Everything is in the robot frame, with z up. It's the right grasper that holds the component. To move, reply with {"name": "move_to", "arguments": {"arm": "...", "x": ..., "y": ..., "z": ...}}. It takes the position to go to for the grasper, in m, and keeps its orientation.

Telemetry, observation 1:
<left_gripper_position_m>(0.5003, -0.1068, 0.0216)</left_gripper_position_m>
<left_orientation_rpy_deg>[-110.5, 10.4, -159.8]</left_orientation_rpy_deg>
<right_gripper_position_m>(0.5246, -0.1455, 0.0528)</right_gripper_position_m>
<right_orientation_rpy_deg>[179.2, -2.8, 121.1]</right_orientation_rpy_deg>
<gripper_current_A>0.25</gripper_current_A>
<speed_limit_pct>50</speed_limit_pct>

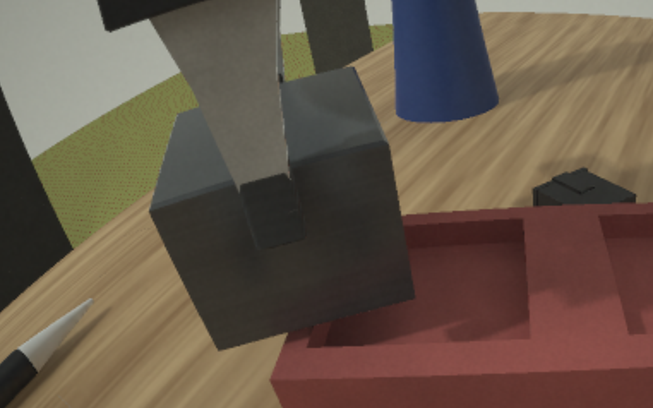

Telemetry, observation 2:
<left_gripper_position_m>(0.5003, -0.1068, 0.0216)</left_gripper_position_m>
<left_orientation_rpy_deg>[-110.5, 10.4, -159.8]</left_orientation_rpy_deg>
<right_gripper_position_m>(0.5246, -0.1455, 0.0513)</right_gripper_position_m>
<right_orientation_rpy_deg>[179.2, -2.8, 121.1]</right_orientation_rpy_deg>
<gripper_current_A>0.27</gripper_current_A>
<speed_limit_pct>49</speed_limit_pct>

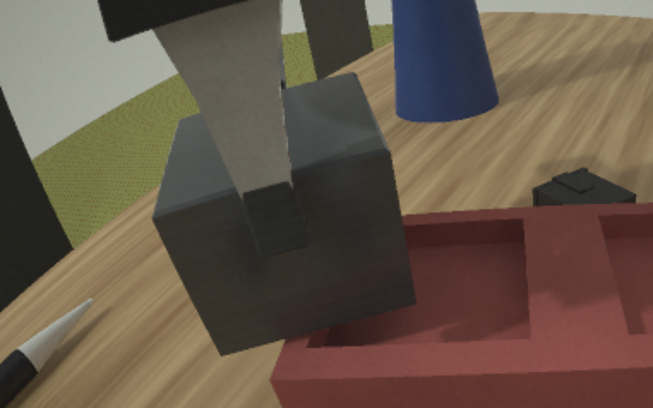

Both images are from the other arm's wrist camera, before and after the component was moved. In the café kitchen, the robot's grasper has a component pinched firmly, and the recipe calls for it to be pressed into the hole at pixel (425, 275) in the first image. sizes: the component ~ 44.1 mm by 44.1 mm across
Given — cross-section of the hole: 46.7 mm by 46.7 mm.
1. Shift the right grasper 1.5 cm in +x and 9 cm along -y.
{"name": "move_to", "arguments": {"arm": "right", "x": 0.5396, "y": -0.2355, "z": 0.0513}}

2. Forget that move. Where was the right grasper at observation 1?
(0.5246, -0.1455, 0.0528)
